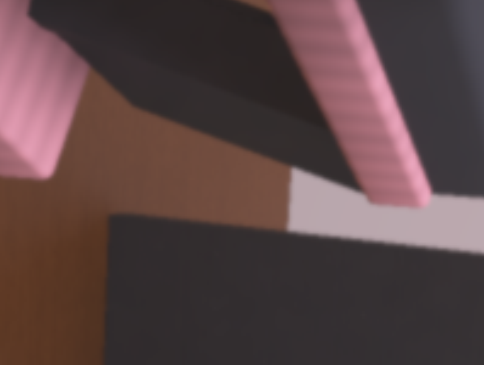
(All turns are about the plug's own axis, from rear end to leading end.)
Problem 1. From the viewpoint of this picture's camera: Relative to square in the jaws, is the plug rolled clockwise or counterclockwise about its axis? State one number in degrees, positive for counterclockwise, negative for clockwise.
-16

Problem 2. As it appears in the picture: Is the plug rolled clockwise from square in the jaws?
yes
